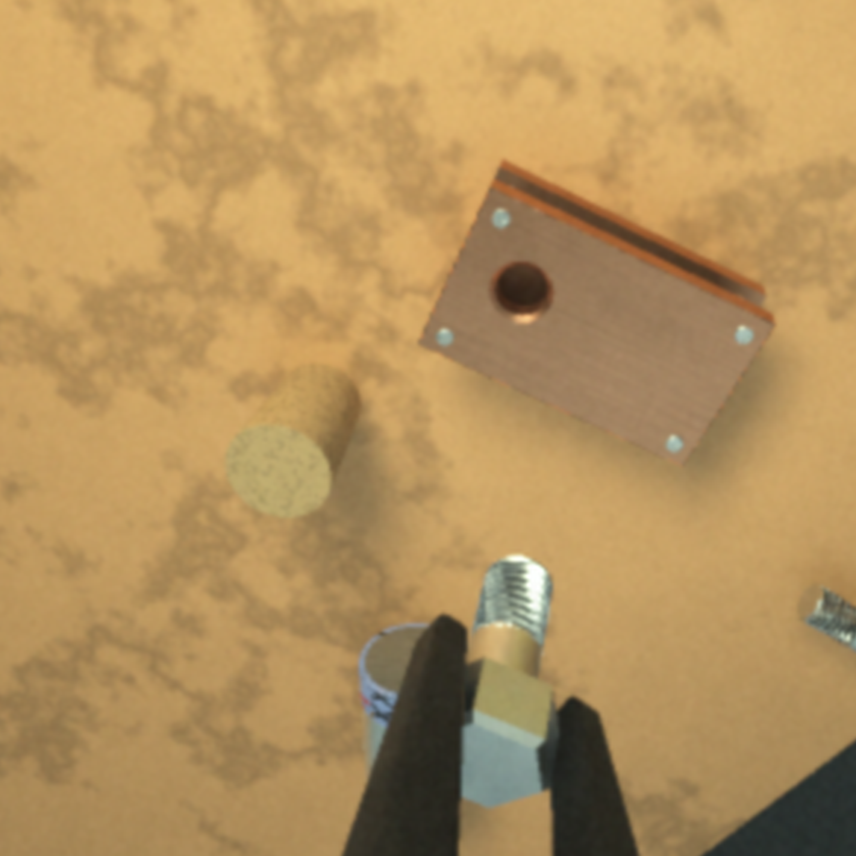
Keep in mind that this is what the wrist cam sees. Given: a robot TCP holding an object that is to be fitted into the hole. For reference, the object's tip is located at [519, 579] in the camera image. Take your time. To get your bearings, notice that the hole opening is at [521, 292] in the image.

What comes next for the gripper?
Tilt the object's rear end 7° to the near side, pivoting on its tip. Move the object 11 mm left and 18 mm to the near side. Then slide it straight in.
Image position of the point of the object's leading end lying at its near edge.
[525, 555]
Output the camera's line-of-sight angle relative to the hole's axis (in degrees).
22
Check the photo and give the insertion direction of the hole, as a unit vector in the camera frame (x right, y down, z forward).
[0.11, -0.43, 0.89]
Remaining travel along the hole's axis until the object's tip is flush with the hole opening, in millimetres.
84 mm
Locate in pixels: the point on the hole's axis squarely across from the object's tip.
[470, 479]
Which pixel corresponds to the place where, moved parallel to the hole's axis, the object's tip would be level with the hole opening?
[553, 367]
